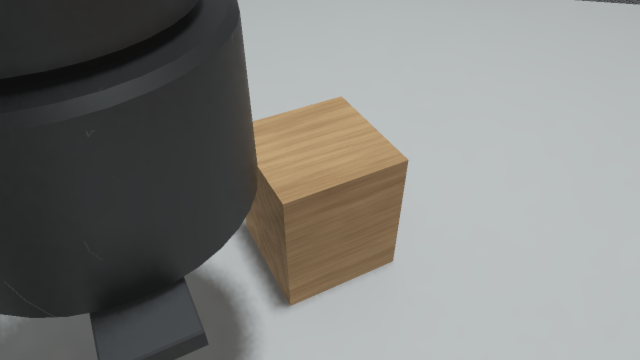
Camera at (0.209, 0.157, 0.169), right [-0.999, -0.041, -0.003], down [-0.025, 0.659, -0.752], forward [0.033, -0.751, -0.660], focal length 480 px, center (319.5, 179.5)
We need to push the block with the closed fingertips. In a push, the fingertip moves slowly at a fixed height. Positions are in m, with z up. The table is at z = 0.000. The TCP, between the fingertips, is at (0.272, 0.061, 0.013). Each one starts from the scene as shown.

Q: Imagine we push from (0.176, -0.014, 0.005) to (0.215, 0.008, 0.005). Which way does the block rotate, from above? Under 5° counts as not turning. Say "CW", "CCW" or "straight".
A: straight

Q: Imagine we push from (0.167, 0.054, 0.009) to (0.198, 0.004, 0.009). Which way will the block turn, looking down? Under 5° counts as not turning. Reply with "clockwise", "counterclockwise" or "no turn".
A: counterclockwise

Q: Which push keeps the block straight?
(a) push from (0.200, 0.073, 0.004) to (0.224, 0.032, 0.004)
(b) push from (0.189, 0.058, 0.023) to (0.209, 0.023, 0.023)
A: (b)
